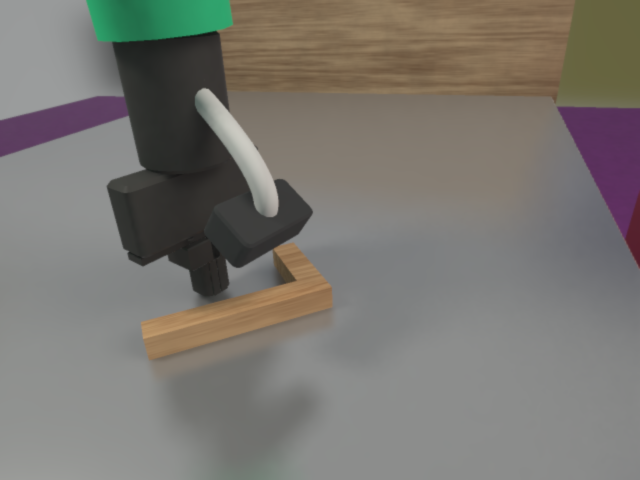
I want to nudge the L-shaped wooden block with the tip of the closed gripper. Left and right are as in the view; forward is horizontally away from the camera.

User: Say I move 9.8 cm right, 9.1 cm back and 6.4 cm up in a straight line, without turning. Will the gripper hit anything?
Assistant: No.
